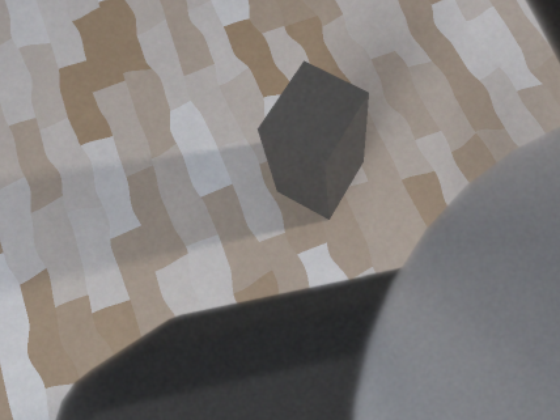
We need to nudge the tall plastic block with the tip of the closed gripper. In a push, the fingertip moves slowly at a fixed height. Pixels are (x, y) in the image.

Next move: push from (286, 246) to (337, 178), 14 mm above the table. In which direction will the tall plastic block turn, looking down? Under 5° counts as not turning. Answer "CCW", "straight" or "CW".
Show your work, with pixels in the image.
In the image, it goes mostly up.
The center of mass is at (317, 147). Projected to the push's height, it's at (319, 164).
The push's line passes right of the center of mass.
Pushing up, right of the center of mass, turns it counterclockwise.
Answer: CCW
